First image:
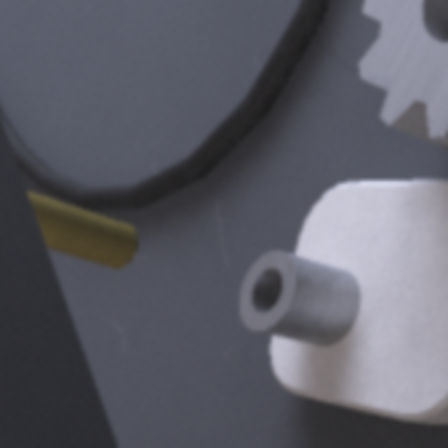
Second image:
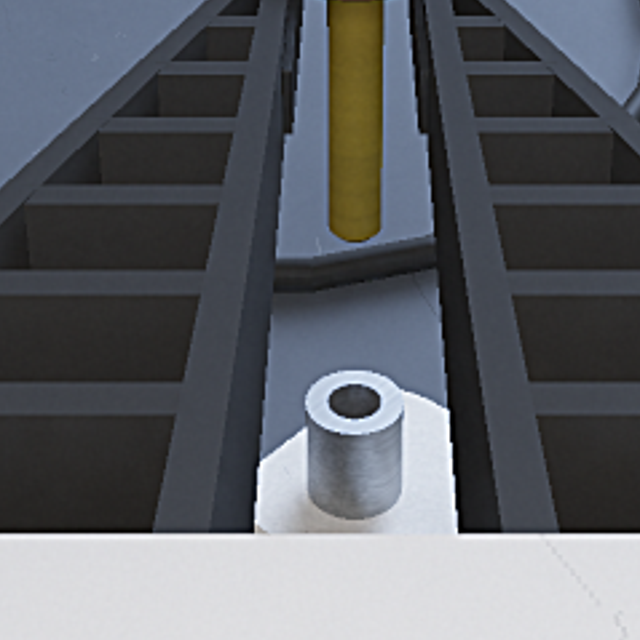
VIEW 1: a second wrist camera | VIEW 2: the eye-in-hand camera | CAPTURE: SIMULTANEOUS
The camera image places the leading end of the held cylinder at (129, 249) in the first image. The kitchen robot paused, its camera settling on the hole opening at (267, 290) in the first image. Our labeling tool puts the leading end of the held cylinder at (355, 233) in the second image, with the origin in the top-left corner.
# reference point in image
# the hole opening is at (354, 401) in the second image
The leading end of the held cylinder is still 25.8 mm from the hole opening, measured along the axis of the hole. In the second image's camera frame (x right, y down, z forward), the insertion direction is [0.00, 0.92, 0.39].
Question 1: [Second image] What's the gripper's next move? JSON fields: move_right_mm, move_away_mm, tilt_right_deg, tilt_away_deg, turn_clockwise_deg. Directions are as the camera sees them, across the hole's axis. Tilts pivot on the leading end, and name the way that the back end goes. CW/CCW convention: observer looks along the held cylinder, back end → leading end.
{"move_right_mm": 0.0, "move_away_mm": 0.0, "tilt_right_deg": 0, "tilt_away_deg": 0, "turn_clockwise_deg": 0}

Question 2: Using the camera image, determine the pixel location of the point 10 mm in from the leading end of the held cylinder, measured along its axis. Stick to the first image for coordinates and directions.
(69, 230)

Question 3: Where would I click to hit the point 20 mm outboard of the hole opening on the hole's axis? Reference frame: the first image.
(162, 260)

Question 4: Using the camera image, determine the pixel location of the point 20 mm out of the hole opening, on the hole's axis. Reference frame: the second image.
(354, 272)

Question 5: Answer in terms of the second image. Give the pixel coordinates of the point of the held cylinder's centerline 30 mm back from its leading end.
(355, 13)

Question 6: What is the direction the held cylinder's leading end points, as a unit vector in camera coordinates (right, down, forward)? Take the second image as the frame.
[0.00, 0.92, 0.40]

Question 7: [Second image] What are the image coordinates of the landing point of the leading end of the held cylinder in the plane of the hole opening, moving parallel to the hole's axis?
(354, 401)

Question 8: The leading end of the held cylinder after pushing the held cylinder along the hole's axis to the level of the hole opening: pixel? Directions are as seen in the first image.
(267, 290)
